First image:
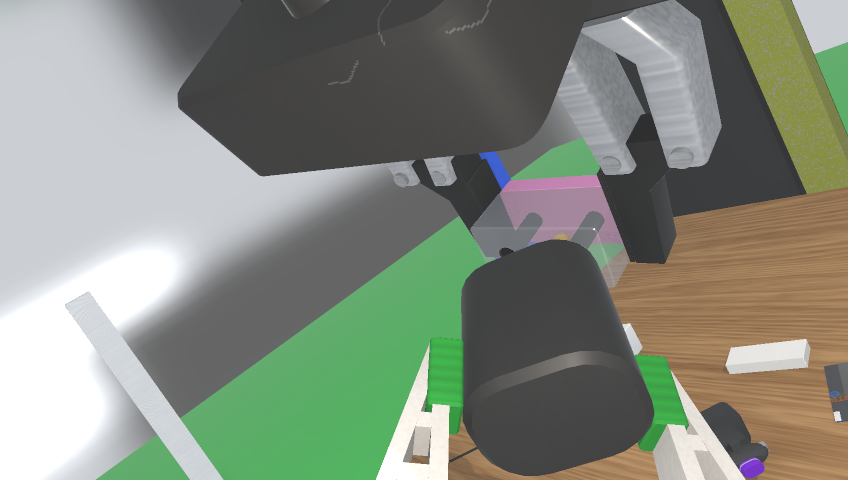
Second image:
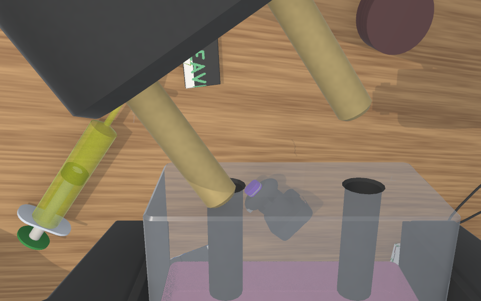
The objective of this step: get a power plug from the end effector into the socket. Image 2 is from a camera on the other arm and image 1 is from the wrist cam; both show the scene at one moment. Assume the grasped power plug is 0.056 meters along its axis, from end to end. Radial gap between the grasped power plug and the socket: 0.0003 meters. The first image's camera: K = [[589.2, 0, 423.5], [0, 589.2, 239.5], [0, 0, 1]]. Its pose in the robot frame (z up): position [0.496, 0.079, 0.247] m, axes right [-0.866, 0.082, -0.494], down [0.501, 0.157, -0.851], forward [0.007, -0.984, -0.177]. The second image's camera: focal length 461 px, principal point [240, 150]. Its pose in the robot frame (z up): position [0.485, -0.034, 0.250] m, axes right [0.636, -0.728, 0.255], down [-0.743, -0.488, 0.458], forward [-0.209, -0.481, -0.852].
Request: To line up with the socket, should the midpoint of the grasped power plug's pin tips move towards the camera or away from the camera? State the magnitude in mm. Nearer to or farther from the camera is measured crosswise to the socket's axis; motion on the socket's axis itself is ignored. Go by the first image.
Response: 5.5 mm away
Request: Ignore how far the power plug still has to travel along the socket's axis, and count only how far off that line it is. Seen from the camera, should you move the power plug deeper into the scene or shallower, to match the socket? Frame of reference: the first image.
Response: Deeper
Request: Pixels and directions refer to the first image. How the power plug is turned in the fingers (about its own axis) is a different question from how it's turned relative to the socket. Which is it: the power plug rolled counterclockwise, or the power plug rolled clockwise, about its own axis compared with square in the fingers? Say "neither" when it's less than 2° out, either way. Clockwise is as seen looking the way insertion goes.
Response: counterclockwise
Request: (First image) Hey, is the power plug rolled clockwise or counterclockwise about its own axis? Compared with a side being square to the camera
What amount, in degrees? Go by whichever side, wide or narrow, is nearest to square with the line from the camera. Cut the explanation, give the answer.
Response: 13° counterclockwise
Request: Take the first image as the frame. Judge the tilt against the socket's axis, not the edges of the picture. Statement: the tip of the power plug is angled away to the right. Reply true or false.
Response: false
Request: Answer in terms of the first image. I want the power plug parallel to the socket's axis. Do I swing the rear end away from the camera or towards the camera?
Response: away
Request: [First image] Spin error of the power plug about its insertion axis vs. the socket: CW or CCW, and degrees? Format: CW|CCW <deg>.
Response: CCW 4
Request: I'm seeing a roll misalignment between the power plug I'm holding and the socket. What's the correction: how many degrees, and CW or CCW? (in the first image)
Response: 4° CW
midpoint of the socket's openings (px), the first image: [538, 256]
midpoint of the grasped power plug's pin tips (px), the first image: [525, 254]
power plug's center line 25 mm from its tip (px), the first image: [537, 314]
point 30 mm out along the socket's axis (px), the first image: [484, 337]
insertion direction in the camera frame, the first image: [0.54, -0.62, 0.57]
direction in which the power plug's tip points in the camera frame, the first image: [0.05, -0.50, 0.86]
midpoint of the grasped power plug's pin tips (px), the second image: [288, 156]
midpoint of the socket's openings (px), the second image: [294, 185]
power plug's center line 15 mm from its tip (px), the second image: [217, 51]
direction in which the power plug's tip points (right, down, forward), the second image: [0.56, 0.78, 0.29]
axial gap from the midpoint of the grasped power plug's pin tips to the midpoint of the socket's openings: 6.4 mm
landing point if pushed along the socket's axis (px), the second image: [286, 204]
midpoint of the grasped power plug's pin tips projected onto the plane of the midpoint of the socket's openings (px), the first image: [536, 238]
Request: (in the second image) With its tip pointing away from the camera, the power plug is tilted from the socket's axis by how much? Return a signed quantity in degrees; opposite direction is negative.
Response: 6
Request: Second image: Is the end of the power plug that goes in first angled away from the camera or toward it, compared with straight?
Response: away
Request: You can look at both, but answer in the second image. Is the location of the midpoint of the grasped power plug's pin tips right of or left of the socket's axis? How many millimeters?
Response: 0.8 mm left
